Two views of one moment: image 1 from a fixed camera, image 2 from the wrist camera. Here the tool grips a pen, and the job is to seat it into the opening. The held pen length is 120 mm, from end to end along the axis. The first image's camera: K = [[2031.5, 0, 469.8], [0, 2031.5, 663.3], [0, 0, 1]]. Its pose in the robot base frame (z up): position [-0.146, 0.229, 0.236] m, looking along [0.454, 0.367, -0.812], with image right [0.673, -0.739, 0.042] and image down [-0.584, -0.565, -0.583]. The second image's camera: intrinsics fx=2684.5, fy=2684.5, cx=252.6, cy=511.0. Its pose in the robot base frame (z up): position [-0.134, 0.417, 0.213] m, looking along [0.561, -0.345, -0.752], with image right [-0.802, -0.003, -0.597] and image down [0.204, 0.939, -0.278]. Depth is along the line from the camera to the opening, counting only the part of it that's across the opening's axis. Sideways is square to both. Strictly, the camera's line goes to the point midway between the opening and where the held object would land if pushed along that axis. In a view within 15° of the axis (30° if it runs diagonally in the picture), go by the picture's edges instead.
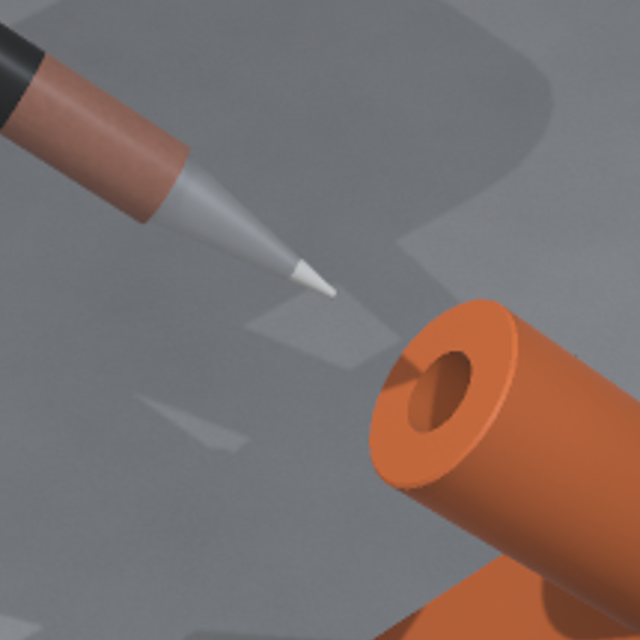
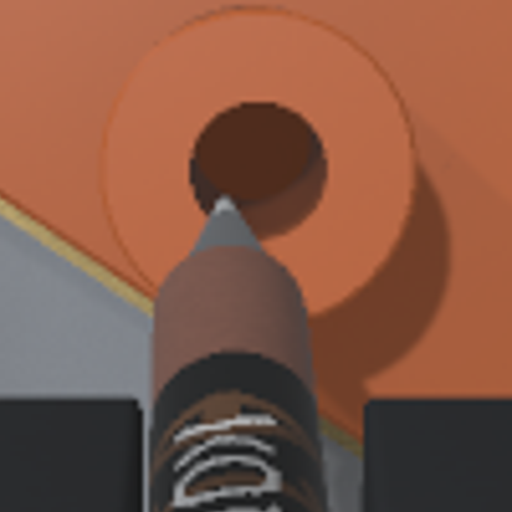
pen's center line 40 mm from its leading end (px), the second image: [235, 456]
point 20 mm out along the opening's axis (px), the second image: [262, 191]
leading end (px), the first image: [333, 294]
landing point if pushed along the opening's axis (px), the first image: [447, 369]
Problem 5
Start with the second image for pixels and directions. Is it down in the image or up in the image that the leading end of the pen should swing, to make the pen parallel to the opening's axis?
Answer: down
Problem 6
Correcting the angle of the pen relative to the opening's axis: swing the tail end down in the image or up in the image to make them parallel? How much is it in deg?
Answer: up, 15°
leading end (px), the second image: [224, 204]
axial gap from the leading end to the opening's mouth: 16 mm
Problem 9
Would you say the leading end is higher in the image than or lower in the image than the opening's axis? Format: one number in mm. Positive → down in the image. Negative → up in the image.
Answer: +1
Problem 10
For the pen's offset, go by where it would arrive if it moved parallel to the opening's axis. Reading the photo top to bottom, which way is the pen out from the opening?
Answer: Toward the bottom
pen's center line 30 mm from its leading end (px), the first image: [79, 130]
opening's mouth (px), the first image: [439, 391]
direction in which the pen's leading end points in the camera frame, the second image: [-0.02, -0.43, 0.90]
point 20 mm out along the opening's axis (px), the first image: [298, 300]
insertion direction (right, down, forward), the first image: [0.70, 0.38, 0.60]
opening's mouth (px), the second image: [258, 170]
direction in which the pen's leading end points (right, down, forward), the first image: [0.80, 0.47, 0.38]
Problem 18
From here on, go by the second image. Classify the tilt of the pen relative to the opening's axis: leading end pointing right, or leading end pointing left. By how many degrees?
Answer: left, 1°
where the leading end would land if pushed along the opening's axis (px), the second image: [224, 185]
